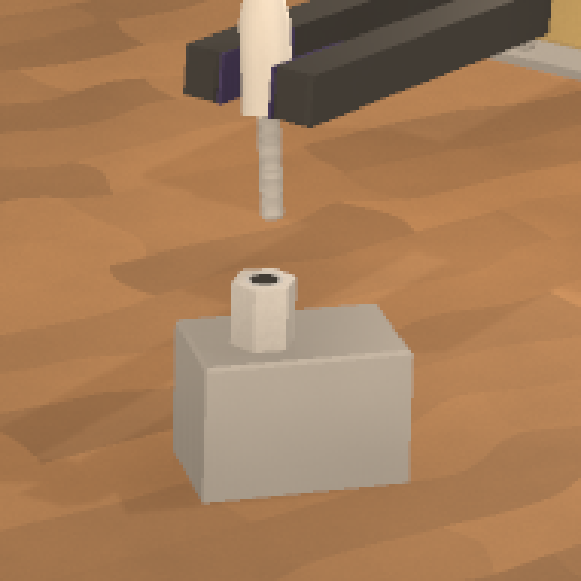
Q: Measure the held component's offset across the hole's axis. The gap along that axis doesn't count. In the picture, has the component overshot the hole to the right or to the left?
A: It has overshot to the right.
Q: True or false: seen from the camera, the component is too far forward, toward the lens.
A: False
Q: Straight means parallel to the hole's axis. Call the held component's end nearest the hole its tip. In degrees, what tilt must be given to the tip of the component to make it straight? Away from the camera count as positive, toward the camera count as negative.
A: +11°
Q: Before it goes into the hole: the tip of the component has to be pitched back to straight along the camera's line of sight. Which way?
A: Away from the lens
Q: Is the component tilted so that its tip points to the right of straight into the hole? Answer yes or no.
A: yes
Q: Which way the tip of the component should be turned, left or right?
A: It should be turned to the left.
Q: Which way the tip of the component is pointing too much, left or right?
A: It points too much to the right.
